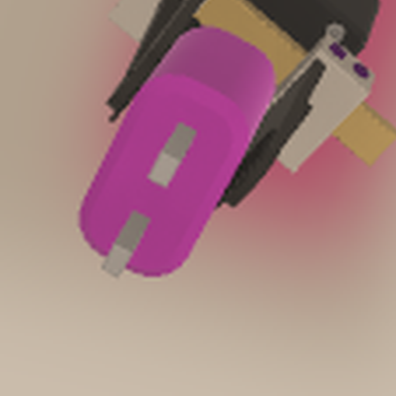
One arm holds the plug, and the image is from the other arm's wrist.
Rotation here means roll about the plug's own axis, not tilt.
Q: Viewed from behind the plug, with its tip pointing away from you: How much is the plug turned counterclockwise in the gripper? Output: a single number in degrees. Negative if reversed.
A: -13
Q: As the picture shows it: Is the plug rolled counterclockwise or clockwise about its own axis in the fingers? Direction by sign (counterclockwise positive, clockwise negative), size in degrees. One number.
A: 13
